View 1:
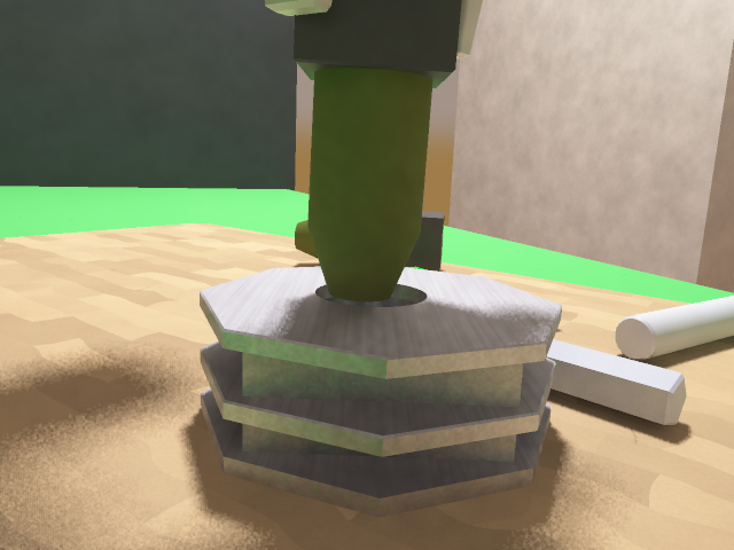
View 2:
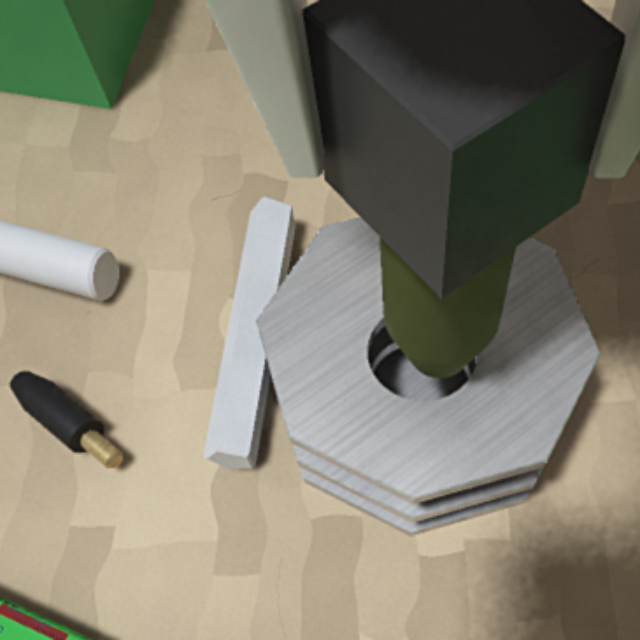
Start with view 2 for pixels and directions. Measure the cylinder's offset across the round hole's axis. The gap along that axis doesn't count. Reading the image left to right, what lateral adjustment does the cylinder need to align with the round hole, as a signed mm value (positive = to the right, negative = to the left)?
-3.9 mm
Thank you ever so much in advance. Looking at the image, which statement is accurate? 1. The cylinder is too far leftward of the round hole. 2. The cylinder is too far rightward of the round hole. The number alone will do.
2
